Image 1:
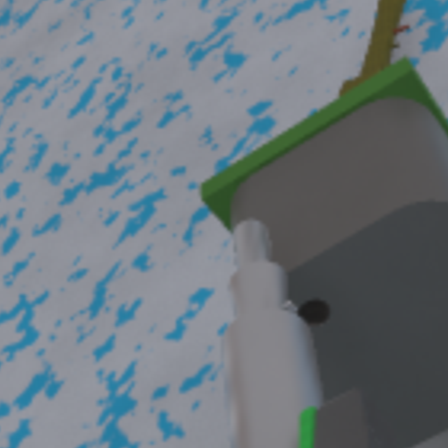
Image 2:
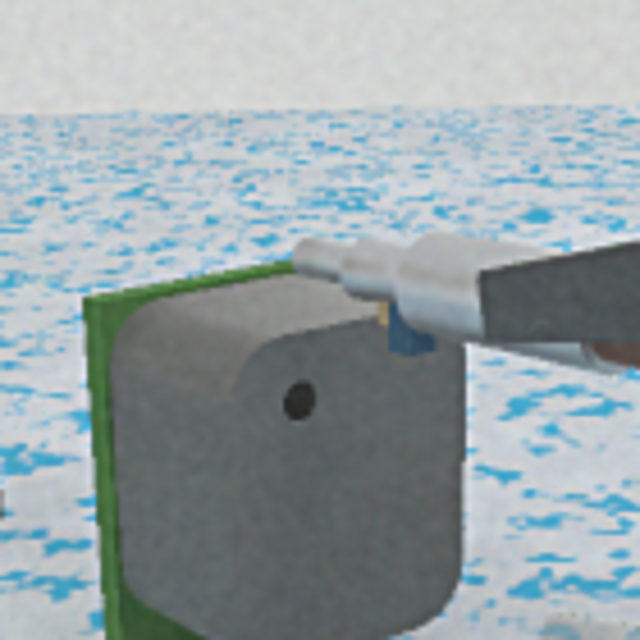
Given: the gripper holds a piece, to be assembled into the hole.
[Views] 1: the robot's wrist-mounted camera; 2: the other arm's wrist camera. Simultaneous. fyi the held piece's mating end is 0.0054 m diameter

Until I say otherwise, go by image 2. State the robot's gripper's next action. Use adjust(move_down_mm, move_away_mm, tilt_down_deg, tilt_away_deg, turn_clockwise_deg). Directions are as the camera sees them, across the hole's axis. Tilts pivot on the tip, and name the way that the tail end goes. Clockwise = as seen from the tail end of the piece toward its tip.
adjust(19.0, 6.6, 1, 0, 0)
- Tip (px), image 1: [250, 233]
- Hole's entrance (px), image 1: [314, 313]
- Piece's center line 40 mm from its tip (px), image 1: [277, 416]
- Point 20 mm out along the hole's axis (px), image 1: [329, 398]
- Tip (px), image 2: [306, 256]
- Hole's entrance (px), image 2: [300, 401]
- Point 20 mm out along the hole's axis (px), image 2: [392, 433]
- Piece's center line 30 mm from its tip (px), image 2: [457, 286]
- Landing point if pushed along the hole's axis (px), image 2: [303, 255]
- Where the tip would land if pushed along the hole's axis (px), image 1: [250, 231]

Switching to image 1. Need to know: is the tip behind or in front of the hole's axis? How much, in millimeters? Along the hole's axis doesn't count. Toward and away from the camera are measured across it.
In front, 18 mm
